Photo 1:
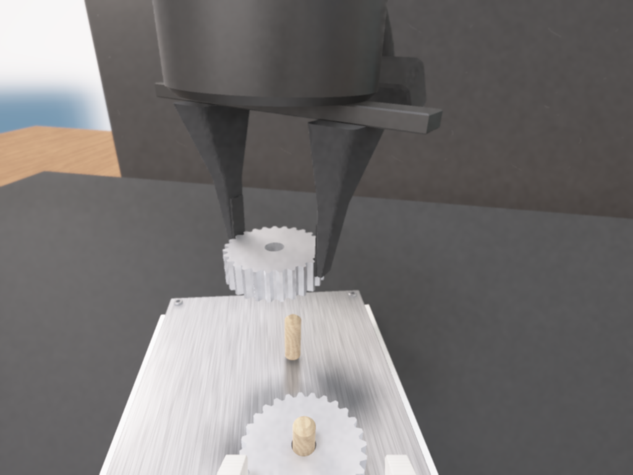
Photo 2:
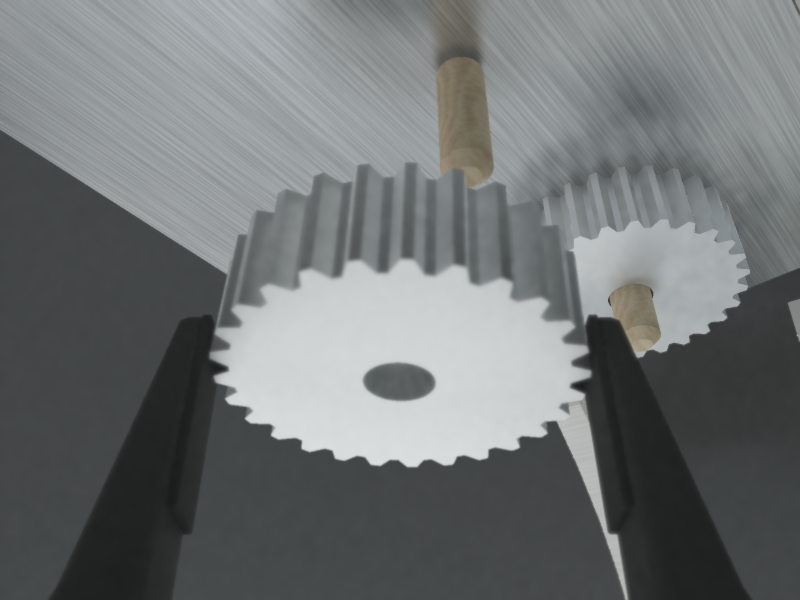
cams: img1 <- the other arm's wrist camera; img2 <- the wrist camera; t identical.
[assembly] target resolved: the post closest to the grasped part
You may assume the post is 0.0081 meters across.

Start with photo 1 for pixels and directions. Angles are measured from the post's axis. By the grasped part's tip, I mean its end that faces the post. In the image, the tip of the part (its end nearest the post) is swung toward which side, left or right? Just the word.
right
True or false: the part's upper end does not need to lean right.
false
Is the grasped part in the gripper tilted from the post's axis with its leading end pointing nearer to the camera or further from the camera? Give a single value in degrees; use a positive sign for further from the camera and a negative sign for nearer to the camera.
-1.3
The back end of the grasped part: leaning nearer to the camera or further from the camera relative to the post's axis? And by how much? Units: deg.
further, 1.3 deg
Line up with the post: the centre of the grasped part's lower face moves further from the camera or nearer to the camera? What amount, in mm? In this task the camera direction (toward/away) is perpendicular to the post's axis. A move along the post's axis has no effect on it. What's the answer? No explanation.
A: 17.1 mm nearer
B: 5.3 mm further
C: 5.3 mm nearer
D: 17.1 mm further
C
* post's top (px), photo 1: [293, 316]
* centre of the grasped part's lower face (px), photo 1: [275, 273]
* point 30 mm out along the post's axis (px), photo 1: [293, 263]
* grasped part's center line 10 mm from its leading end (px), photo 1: [274, 255]
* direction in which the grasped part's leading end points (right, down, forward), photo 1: [-0.01, 0.90, 0.43]
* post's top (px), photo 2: [467, 176]
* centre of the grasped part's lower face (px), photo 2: [403, 291]
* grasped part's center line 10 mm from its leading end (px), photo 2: [400, 353]
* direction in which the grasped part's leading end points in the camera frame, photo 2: [0.04, -0.79, 0.62]
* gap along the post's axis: 21.4 mm
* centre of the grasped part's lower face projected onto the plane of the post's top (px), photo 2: [402, 180]
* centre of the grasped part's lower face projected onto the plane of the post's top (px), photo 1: [276, 310]
